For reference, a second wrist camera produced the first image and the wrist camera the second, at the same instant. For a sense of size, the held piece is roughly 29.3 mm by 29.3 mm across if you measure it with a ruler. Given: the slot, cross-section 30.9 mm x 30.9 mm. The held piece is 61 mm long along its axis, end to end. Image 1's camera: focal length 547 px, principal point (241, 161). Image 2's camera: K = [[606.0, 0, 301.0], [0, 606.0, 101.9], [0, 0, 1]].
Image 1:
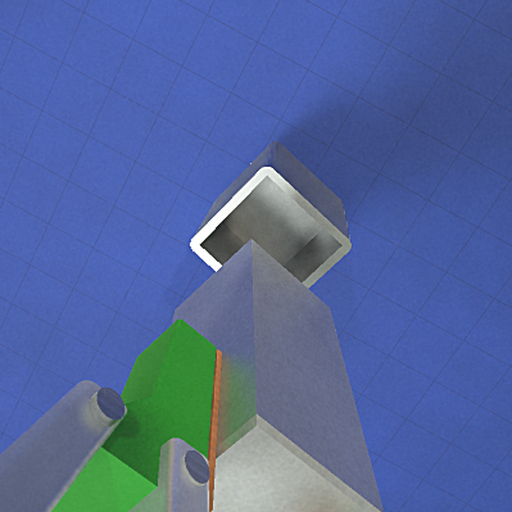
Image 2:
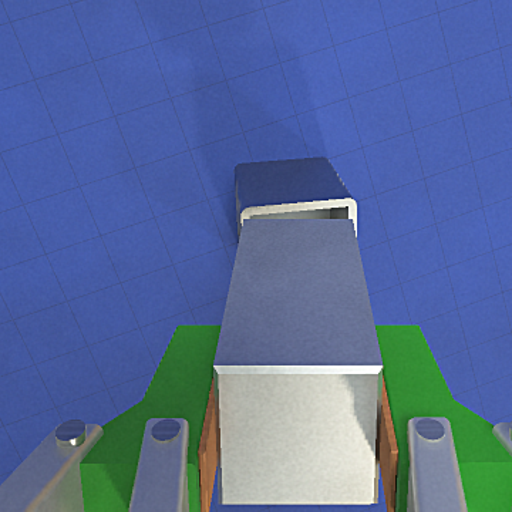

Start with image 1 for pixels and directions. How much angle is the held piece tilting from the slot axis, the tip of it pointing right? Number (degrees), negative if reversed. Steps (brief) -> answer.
Tip at (252, 306)
50 mm back along its center line: (256, 462)
If it were straight, that would be at (223, 438)
The difference has a component of 36.8 px right
At about 5.57 px/mm, that's 36.8 / 5.57 = 6.6 mm
Its tail end leans asin(6.6 / 50) = 8° that way, so its tip points left
Answer: -8

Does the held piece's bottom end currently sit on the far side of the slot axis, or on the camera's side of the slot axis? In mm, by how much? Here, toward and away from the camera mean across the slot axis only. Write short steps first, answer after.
Image 1: tip at (252, 306), slot at (269, 245)
Image 2: tip at (298, 266), slot at (301, 256)
Let g be the gap along the axis, d the offset away from image 1's camera, and s the offset to the right in image 1
s ≈ -1.2 mm
In image 1 it looks 17.0 mm out along the axis: 0.37 g + 0.93 d + 0.01 s = 17.0
In image 2 it looks 2.3 mm out along the axis: 0.48 g - 0.84 d + 0.26 s = 2.3
Solving: g = 22.1 mm, d = 9.5 mm
Answer: 9.5 mm to the far side

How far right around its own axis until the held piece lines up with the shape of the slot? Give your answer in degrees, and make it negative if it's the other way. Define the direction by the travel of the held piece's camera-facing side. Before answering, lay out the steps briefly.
Across its tip, its midline runs from (217, 338) to (288, 274)
Matched to the slot, that would run from (218, 338) to (287, 273)
So it's rolled about 2° right
Answer: -2

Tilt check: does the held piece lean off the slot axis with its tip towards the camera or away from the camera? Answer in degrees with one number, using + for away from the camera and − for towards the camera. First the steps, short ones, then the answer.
Tip at (252, 306)
50 mm back along its center line: (256, 462)
If it were straight, that would be at (223, 438)
The difference has a component of 17.8 px away from the camera
At about 4.71 px/mm, that's 17.8 / 4.71 = 3.8 mm
Its tail end leans asin(3.8 / 50) = 4° that way, so its tip points towards the camera
Answer: -4
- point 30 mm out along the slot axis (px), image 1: (260, 288)
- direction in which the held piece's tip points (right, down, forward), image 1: [0.00, -0.31, 0.95]
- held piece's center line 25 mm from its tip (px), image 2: (298, 319)
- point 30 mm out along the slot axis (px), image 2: (318, 309)
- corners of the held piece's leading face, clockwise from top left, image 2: (247, 220), (349, 220), (347, 310), (249, 310)
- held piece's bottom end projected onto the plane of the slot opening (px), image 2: (287, 231)
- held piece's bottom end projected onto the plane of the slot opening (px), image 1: (259, 272)

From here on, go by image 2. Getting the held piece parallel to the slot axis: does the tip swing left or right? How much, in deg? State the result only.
9° left

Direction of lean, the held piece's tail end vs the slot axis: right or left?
left
